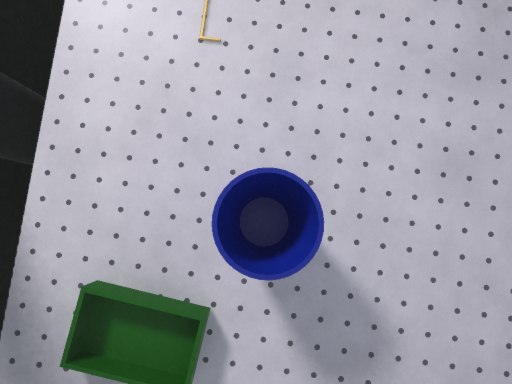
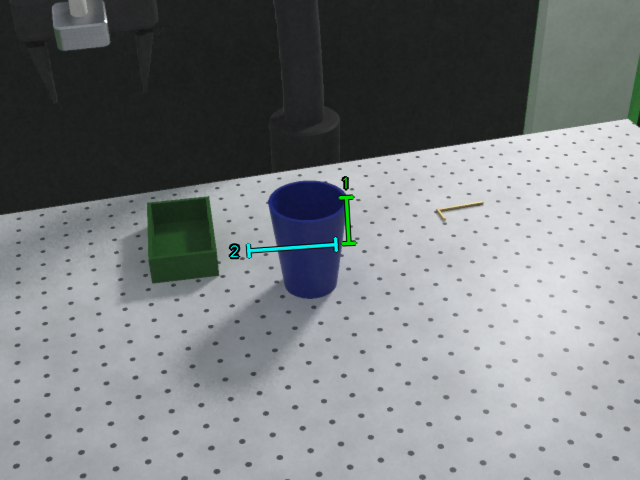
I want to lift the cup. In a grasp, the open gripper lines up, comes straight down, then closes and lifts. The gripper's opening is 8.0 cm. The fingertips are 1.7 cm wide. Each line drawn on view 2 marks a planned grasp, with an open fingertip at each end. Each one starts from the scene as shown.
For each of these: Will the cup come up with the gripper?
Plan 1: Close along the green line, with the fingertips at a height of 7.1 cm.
No.
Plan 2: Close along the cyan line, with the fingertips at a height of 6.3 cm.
No.
